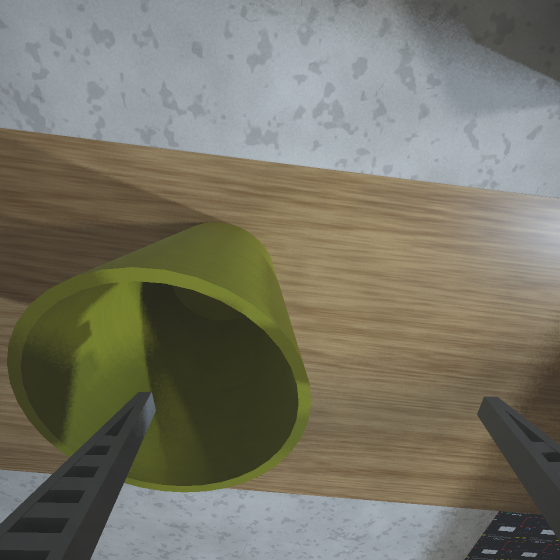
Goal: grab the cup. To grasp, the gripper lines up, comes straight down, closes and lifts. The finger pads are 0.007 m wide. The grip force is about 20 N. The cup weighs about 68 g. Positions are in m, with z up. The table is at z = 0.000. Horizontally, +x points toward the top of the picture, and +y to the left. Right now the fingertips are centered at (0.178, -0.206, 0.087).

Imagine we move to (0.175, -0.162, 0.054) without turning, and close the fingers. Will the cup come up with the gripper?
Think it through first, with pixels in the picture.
Open fingertips: (74, 338) and (313, 341)
Their height above the table: 0.054 m
Way in: clear.
The fingers overlap it by 0.033 m from their tips.
Width at the pads: 0.081 m
Once gripped, the pads press on it about 5° from head-on.
Weight: about 68 g
Center of mass: (202, 315), 0.003 m horizontally from the middle of where it's gripped
The pads can hold that.
Answer: Yes.
